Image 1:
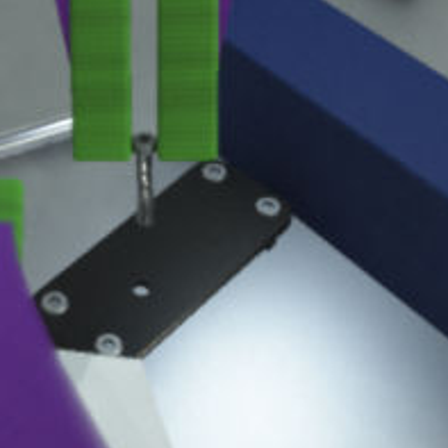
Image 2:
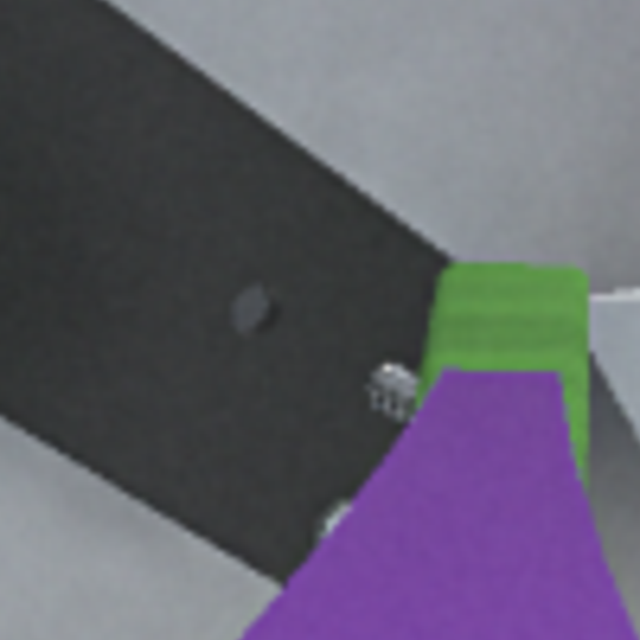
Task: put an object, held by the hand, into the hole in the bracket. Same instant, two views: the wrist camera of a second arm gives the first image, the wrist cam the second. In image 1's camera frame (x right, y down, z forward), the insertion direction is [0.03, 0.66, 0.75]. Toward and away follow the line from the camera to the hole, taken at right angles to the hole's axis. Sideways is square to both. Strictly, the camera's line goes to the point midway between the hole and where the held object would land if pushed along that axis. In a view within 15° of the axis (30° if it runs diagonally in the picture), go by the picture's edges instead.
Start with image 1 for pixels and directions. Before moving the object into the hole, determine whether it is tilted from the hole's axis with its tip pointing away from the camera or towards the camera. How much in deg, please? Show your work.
Tip at (145, 221)
20 mm back along its center line: (144, 139)
If it were straight, that would be at (152, 147)
The difference has a component of 7.1 px away from the camera
At about 3.99 px/mm, that's 7.1 / 3.99 = 1.8 mm
Its back end leans asin(1.8 / 20) = 5° that way, so its tip points towards the camera
Answer: Towards, 5°
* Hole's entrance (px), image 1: (141, 288)
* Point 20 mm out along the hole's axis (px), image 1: (146, 223)
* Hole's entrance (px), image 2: (256, 311)
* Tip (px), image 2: (389, 385)
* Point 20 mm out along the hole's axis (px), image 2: (406, 381)
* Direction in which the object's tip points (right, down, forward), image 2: [-0.47, -0.30, 0.83]
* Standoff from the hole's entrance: 19.5 mm
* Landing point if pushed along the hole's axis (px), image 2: (244, 316)
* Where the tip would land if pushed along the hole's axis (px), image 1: (140, 284)
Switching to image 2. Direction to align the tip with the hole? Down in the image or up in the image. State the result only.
Up
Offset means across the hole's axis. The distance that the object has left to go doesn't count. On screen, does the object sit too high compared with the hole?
No
